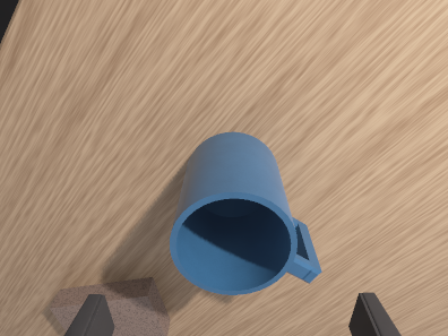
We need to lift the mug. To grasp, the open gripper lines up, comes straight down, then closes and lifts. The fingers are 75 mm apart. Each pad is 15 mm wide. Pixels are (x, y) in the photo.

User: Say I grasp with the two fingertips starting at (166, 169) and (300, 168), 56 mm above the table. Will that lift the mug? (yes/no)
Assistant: no
